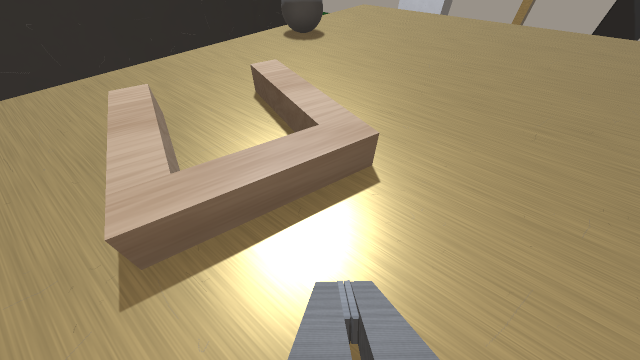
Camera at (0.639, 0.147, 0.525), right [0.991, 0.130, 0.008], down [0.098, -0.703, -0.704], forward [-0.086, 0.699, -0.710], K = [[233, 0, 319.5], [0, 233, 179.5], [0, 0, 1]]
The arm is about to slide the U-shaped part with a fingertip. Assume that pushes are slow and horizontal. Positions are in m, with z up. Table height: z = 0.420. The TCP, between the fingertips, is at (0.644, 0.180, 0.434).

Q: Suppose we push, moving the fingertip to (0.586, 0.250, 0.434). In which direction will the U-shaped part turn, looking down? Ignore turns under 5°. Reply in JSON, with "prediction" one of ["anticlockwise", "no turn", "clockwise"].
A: {"prediction": "no turn"}

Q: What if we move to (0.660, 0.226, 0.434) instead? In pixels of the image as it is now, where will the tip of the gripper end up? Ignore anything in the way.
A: (380, 201)

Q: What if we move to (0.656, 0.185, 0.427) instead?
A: (371, 287)
